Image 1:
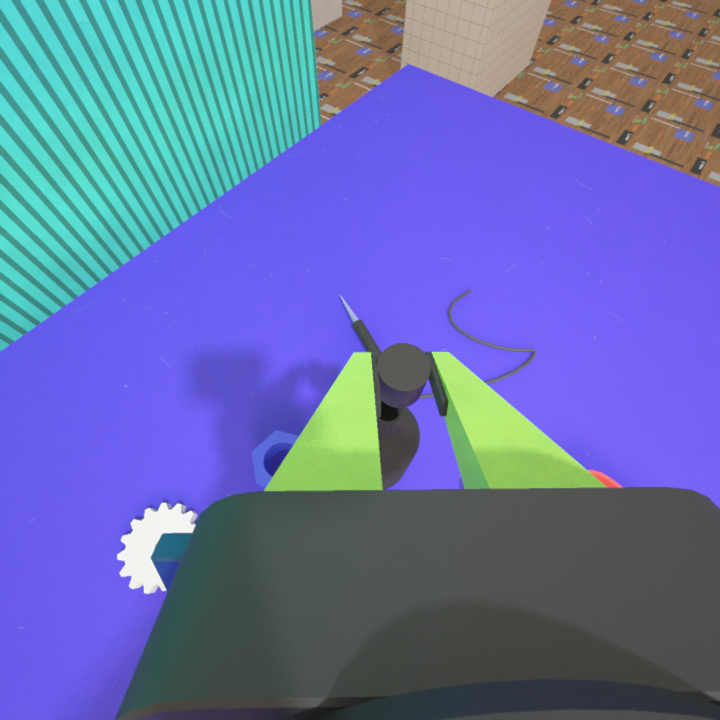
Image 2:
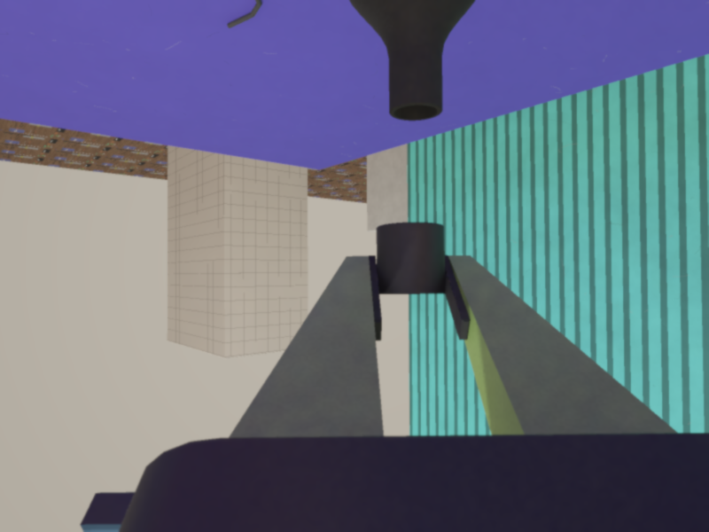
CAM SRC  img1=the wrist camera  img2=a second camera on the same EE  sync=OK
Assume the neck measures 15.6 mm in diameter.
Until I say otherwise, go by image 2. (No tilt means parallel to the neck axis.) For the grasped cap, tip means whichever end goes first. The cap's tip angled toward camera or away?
away
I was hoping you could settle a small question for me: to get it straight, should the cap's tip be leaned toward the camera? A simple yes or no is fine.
Yes
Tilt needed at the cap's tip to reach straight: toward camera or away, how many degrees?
Toward, 2°
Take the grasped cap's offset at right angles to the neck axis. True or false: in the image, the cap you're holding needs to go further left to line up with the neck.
False
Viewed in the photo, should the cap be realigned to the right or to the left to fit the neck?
Right
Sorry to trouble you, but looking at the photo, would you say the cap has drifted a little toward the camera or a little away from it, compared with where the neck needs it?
toward
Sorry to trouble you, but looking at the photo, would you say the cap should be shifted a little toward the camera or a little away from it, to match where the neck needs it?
away
